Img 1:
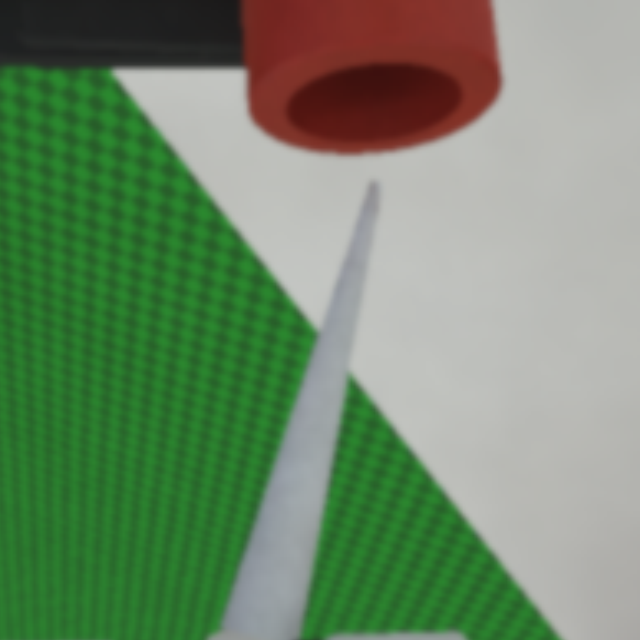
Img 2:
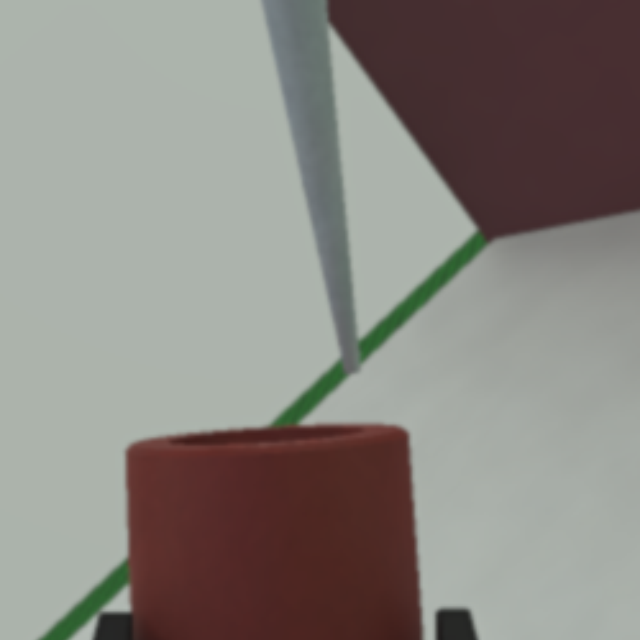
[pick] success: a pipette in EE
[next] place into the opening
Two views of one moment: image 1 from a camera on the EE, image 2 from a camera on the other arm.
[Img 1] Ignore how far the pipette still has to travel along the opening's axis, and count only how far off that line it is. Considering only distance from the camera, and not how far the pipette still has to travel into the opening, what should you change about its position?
Move it closer to the camera

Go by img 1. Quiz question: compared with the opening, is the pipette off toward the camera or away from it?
Away from it

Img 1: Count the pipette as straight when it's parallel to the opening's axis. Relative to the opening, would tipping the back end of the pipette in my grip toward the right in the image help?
Yes

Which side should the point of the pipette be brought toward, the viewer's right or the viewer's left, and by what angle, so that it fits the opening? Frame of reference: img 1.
The viewer's left, 18°
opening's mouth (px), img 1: [373, 105]
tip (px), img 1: [376, 183]
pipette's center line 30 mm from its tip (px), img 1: [278, 561]
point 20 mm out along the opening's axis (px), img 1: [395, 367]
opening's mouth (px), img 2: [266, 435]
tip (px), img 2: [352, 371]
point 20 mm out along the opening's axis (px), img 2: [251, 135]
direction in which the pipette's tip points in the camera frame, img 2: [0.16, 0.99, 0.05]
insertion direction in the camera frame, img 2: [0.06, 0.97, -0.24]
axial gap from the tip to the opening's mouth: 3.8 mm
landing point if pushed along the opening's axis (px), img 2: [356, 431]
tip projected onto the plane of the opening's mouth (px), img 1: [372, 139]
